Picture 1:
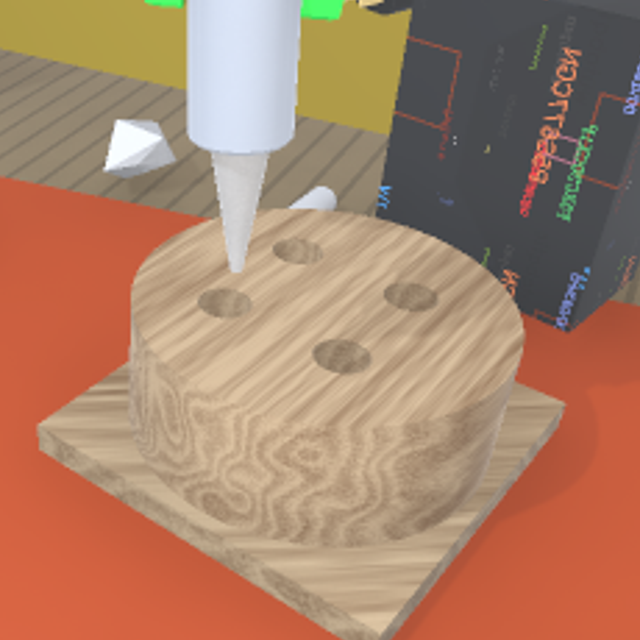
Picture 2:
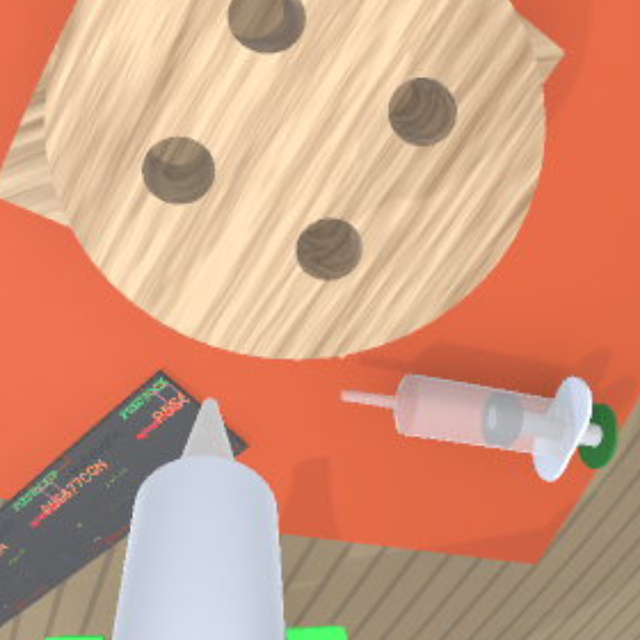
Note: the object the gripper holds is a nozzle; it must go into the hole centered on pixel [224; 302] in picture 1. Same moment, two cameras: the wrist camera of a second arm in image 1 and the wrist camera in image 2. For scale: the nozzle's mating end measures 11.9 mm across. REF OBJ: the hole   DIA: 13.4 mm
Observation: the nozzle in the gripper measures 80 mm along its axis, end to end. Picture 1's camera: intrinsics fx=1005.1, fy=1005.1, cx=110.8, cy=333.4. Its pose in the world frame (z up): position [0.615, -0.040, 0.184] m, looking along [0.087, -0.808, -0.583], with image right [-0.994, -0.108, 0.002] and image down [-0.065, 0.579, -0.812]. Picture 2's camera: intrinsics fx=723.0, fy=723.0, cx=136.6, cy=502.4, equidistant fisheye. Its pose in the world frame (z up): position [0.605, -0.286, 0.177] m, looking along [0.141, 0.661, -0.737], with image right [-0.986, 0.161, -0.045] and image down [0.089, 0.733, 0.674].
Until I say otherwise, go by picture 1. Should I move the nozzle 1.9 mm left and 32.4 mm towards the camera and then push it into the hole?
Not yet. That move goes the wrong way. Tilt the nozzle's rear end 3° right and 4° towards the camera, pivoting on its tip. Shift the nozzle 1.9 mm left and 32.4 mm away from the camera. Then push it straight in.
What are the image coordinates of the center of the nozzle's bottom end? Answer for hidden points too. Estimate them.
[236, 269]
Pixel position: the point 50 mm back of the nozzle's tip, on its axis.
[244, 21]
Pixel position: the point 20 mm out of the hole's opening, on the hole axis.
[230, 232]
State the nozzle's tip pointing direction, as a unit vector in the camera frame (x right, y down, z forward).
[0.04, 0.85, 0.53]
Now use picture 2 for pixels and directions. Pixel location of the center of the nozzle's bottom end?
[209, 404]
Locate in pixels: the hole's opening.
[178, 171]
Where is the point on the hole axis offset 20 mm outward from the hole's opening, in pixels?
[179, 205]
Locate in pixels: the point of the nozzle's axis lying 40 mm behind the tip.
[202, 568]
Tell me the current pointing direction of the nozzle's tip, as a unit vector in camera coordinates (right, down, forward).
[0.10, -0.63, 0.77]
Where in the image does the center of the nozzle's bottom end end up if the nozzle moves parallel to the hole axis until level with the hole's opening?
[204, 321]
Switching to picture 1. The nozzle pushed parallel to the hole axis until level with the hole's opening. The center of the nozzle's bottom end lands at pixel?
[226, 384]
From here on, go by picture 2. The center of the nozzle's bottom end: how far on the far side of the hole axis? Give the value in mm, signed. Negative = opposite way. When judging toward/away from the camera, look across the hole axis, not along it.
32.3
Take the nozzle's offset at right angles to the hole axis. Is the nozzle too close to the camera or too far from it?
Too far
